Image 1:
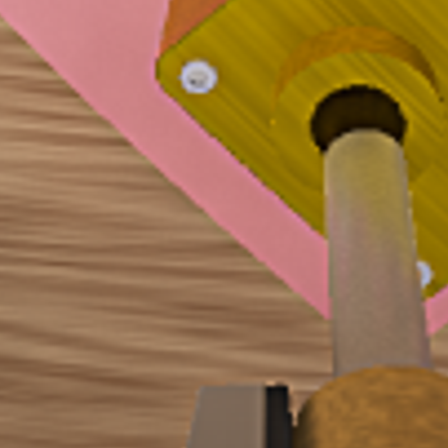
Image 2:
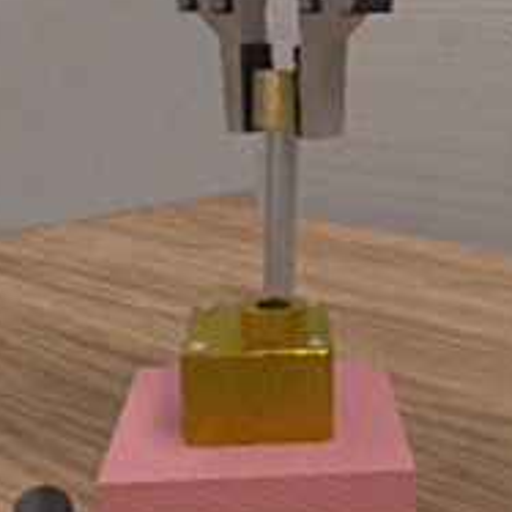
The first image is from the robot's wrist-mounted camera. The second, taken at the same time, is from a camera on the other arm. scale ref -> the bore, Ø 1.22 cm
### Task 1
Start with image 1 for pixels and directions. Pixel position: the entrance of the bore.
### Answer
(357, 127)
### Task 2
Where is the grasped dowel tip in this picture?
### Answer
(364, 163)
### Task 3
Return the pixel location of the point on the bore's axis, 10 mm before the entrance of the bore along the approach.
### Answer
(360, 163)
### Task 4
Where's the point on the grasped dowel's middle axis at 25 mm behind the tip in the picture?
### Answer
(374, 274)
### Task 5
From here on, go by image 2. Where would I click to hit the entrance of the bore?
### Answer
(273, 304)
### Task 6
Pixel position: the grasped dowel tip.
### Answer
(279, 291)
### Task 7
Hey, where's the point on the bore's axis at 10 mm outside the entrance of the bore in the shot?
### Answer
(272, 274)
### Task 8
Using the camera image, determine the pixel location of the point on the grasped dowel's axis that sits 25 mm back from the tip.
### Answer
(280, 214)
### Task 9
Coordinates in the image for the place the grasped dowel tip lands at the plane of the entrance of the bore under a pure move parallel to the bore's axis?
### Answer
(279, 301)
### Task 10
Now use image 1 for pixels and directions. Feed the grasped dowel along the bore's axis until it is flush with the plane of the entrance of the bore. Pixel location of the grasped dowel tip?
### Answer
(363, 151)
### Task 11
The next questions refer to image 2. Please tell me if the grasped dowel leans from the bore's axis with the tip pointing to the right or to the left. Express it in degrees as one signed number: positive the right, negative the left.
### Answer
-2
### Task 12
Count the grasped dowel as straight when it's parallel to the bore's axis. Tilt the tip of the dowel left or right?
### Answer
Right
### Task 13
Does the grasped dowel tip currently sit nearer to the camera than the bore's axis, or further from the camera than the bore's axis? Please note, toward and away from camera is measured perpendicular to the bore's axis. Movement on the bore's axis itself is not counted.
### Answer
further
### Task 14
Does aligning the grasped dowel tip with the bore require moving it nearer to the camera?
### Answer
yes
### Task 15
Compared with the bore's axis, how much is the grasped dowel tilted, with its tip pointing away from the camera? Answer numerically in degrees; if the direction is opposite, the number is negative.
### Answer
-3
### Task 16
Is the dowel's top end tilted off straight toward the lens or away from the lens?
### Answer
Away from the lens, 3 degrees.
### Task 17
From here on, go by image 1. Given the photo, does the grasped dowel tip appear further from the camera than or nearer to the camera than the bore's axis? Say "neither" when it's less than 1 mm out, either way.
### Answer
further
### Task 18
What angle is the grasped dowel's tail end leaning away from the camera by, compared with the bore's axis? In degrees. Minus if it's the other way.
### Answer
+4
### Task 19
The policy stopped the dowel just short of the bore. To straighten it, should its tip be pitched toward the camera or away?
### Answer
Its tip should be pitched away from the camera.
